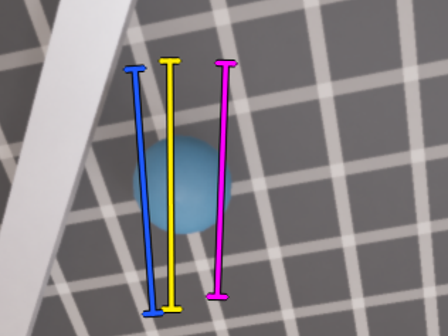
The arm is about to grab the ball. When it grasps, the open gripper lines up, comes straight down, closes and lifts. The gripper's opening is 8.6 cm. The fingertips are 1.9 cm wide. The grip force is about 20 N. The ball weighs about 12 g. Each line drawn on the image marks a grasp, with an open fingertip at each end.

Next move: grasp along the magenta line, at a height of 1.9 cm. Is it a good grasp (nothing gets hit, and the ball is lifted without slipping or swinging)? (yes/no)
yes
